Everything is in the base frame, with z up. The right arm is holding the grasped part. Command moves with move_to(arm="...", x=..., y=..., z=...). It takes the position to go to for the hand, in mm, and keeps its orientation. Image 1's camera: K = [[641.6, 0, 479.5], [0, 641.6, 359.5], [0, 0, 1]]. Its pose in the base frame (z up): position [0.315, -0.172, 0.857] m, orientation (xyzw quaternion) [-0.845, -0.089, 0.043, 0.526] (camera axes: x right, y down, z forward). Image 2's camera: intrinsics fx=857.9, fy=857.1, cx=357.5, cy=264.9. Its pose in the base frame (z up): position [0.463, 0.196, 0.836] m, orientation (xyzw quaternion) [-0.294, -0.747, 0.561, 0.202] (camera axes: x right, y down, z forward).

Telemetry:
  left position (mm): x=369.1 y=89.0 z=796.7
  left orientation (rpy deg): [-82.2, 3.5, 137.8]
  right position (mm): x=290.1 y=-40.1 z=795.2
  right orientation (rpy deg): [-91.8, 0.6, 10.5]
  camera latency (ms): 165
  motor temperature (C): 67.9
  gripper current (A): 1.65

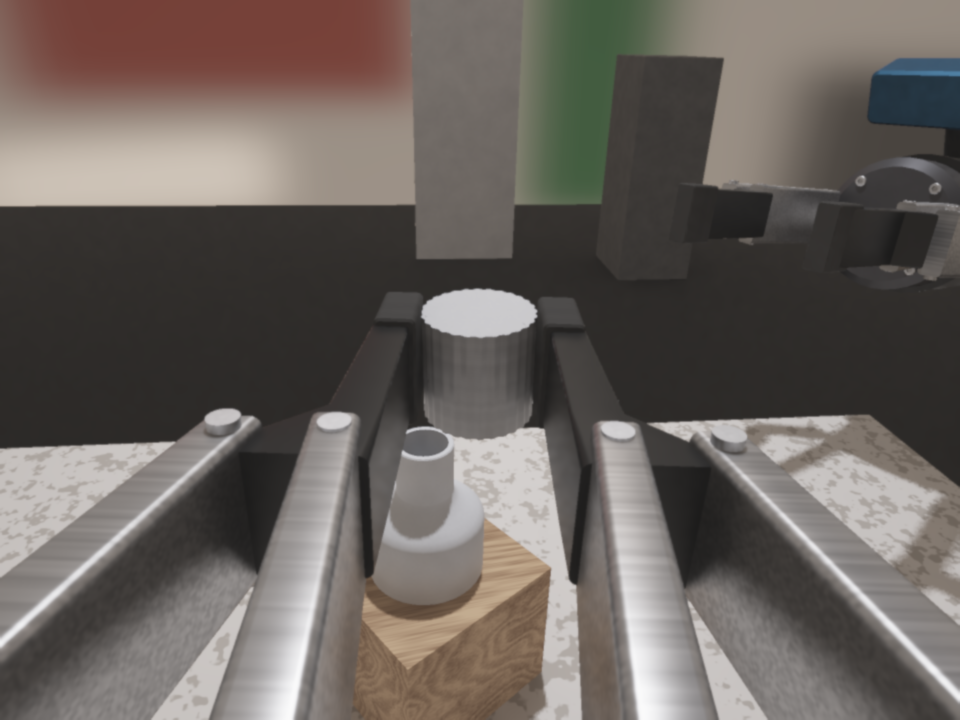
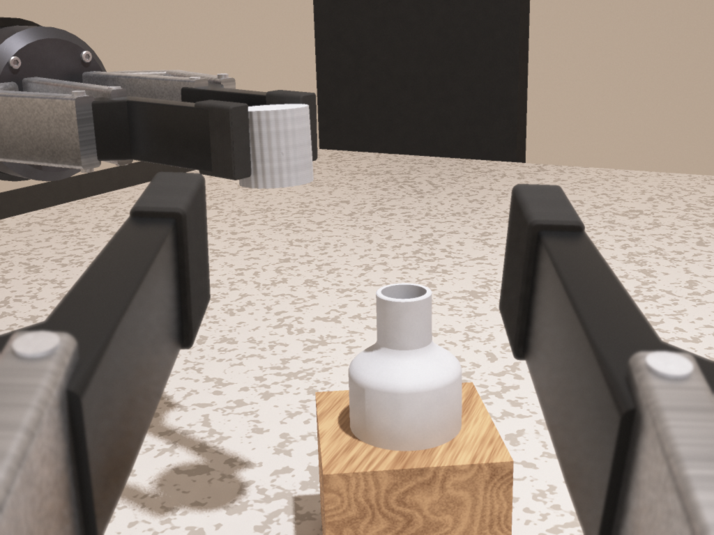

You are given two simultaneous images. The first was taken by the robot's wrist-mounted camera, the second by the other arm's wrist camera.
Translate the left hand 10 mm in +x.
move_to(arm="left", x=379.1, y=89.0, z=796.7)
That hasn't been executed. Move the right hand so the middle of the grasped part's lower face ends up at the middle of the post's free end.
move_to(arm="right", x=265.7, y=-3.2, z=757.9)
